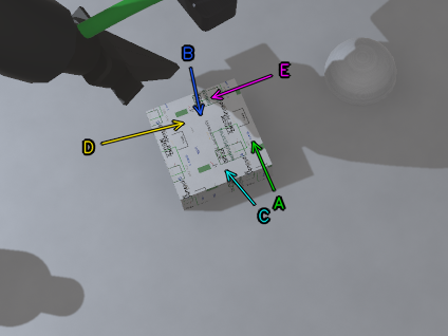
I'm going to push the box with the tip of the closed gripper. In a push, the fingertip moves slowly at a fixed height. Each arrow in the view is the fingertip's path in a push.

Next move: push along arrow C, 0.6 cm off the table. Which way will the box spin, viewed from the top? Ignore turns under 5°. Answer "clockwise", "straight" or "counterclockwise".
straight
